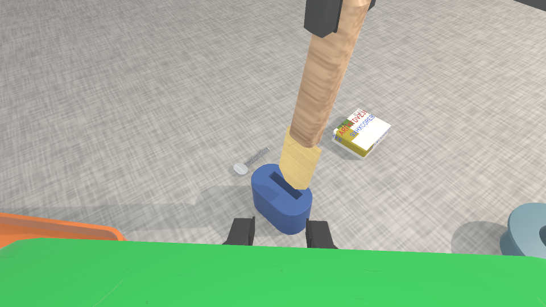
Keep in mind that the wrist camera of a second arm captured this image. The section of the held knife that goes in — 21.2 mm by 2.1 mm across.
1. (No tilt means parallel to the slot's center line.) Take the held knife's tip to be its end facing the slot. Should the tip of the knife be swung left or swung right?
It should be swung right.
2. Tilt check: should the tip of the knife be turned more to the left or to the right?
right
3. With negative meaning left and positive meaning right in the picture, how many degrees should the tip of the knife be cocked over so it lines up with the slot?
7.3°
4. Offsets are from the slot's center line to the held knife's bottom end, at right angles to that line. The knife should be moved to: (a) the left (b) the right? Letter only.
a
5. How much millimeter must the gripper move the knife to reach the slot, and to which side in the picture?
3.4 mm to the left
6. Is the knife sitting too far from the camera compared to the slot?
No
